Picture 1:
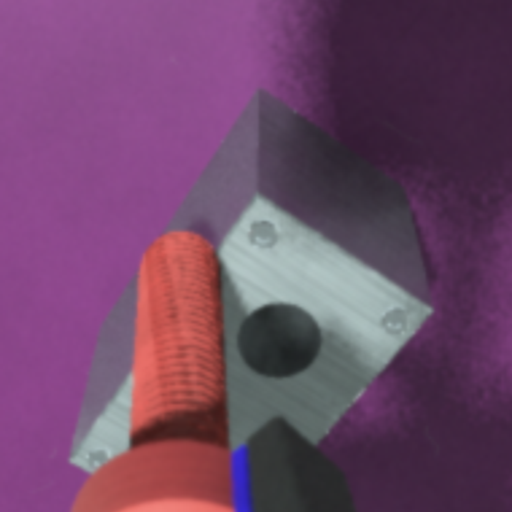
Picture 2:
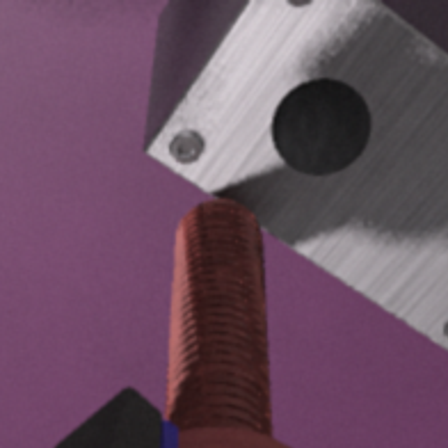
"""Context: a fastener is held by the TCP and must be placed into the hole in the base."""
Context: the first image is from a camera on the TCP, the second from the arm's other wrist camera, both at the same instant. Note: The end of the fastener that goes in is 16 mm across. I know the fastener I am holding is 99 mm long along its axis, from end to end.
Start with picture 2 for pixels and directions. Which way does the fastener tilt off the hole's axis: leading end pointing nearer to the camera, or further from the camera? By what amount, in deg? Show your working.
If it were straight, the fastener would be seen about 29° from end-on
It's seen about 25° from end-on
Its back end leans 29 - 25 = 4° nearer to the camera, so its leading end points further from the camera
So: 4° further
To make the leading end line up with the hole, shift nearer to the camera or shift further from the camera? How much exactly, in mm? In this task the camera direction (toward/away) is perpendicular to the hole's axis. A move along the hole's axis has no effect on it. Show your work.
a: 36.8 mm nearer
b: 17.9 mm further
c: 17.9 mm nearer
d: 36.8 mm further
Picture 2: leading end at (219, 238), hole at (321, 128)
Picture 1: leading end at (180, 268), hole at (279, 341)
Let g be the gap along the axis, d the offset away from picture 2's camera, and s the offset to the right in picture 2
s ≈ -18.9 mm
In picture 2 it looks 15.8 mm out along the axis: 0.41 g + 0.91 d + 0.09 s = 15.8
In picture 1 it looks -14.5 mm out along the axis: 0.47 g + 0.04 d + 0.88 s = -14.5
Solving: g = 3.0 mm, d = 17.9 mm
So: c
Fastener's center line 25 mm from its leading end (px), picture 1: (180, 329)
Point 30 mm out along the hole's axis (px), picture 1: (280, 419)
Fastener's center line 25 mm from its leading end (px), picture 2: (219, 304)
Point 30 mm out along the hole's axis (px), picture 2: (331, 211)
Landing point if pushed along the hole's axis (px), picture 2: (219, 230)
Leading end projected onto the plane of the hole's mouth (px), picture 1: (181, 262)
